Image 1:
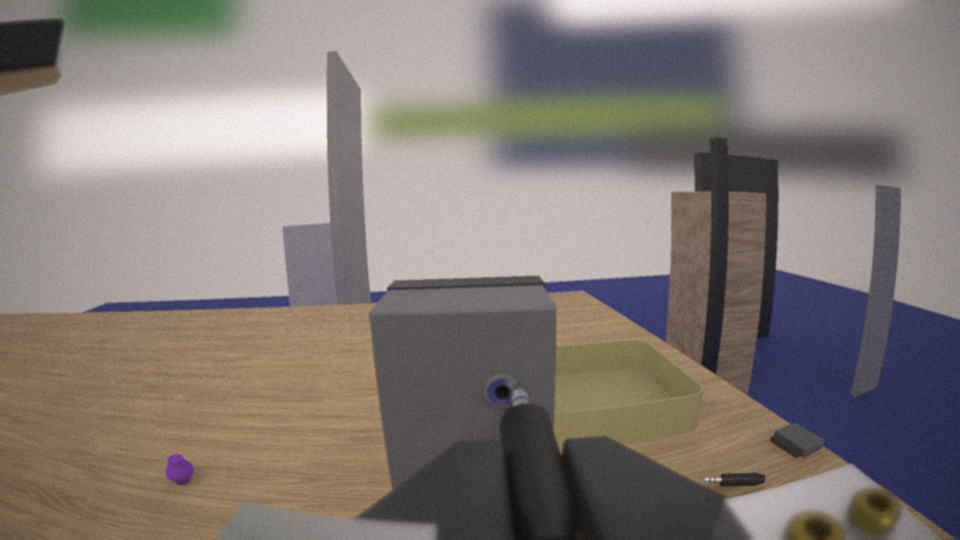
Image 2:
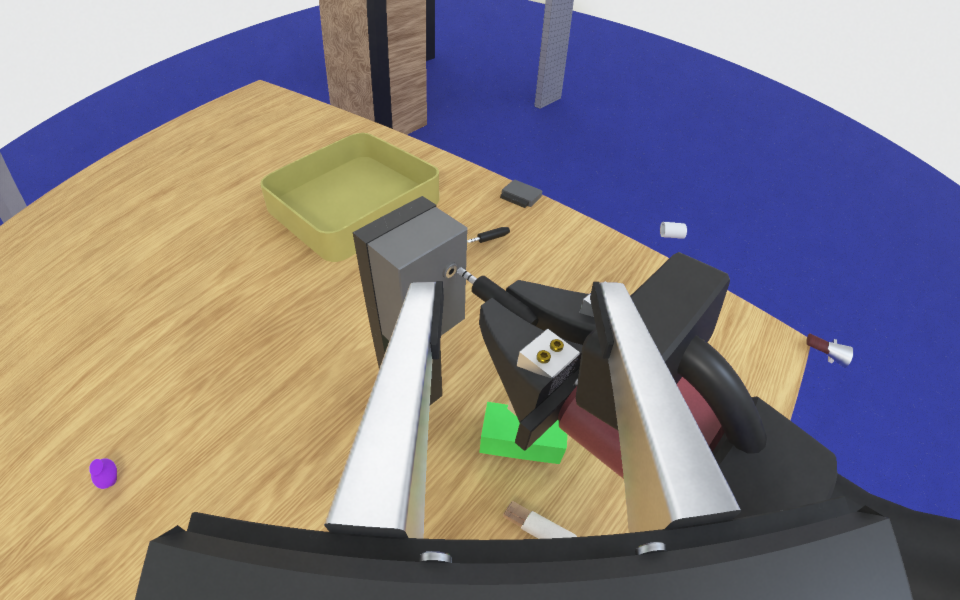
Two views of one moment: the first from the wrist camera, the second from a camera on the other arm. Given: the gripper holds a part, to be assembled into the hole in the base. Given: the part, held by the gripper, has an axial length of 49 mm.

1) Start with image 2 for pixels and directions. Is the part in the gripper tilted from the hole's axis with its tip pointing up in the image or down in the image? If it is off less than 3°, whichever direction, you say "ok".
ok

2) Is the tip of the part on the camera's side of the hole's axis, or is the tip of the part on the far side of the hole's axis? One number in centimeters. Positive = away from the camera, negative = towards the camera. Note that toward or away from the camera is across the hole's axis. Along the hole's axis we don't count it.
0.23

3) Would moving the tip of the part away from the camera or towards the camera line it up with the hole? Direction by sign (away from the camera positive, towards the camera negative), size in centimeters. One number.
-0.23

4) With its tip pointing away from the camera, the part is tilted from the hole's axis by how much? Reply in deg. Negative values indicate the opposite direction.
0.0

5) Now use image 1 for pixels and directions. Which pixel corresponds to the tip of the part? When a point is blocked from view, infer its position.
(519, 394)

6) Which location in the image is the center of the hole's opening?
(502, 392)

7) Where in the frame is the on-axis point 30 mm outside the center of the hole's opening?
(511, 467)

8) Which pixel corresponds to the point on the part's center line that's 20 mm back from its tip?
(528, 441)

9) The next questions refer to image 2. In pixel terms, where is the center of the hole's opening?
(451, 271)

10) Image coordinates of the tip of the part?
(458, 269)

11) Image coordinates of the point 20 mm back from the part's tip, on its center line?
(487, 290)

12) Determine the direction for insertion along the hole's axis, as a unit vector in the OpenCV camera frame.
[-0.71, -0.54, 0.46]

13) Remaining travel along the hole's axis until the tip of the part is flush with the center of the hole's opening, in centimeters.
0.15 cm

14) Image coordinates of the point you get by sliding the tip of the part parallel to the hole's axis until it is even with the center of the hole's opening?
(456, 268)

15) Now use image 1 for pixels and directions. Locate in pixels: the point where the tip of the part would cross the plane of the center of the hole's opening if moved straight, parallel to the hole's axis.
(518, 392)

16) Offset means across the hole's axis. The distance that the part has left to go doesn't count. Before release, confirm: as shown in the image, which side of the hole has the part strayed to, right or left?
Right

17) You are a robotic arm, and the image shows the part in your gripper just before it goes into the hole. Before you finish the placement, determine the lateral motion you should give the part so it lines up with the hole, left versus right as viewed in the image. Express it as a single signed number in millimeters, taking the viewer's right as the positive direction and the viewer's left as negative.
-3.7 mm

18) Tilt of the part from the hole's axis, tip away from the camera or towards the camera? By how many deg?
0.0°
